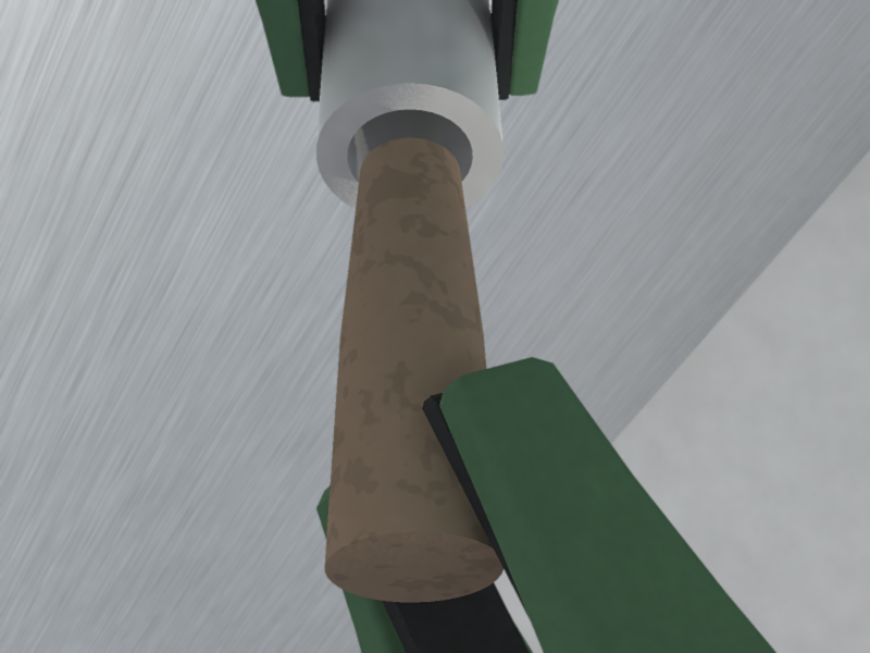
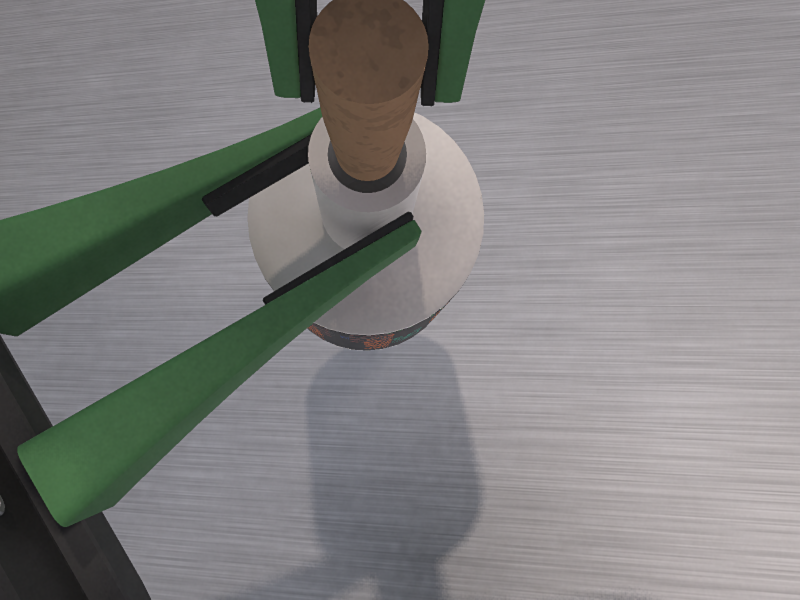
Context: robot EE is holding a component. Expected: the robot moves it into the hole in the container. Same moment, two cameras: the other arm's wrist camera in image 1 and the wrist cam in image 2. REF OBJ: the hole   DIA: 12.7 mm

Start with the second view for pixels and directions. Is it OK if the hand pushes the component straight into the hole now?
Yes. It's lined up and straight, so slide it straight in.
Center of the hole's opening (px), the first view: (410, 158)
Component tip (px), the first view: (410, 175)
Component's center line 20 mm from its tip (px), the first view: (412, 339)
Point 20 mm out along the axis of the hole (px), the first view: (411, 316)
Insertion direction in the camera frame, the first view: [-0.02, -0.80, 0.60]
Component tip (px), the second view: (367, 149)
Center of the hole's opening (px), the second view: (367, 154)
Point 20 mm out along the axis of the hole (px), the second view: (367, 114)
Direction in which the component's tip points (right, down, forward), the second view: [-0.04, 0.11, 0.99]
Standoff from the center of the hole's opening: 2.5 mm
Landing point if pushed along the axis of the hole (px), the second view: (367, 154)
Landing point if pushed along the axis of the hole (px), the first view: (410, 158)
